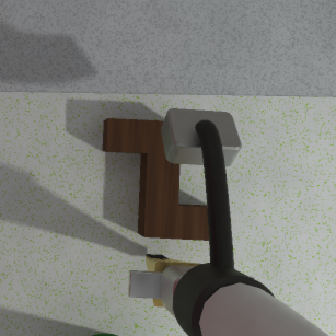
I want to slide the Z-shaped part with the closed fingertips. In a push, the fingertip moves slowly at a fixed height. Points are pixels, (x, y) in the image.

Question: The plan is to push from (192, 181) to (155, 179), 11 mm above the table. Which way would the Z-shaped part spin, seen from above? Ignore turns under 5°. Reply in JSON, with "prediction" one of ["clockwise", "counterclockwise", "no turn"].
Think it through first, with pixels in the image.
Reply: In the image, it goes mostly left.
The center of mass is at (159, 178).
The push's line passes through the center of mass.
Pushing left, through the center of mass, slides it with almost no turn.
Answer: {"prediction": "no turn"}
